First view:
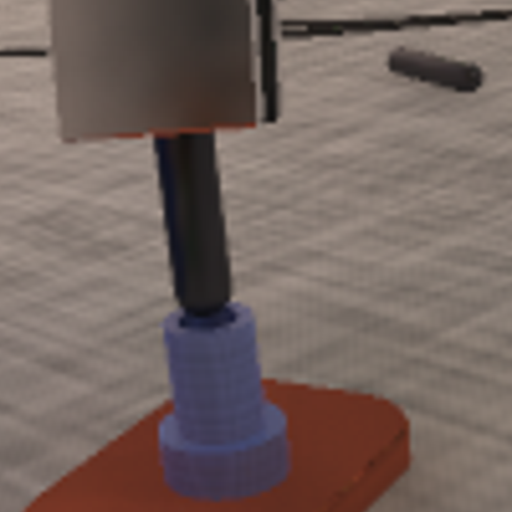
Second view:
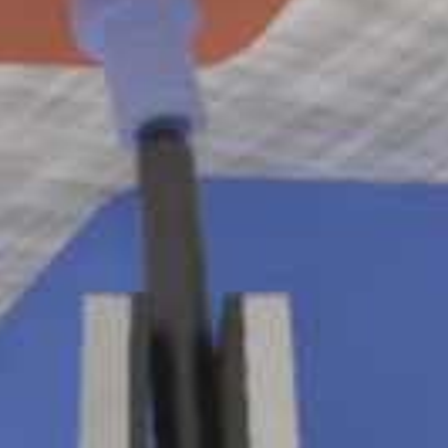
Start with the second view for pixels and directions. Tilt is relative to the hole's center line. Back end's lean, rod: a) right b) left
b
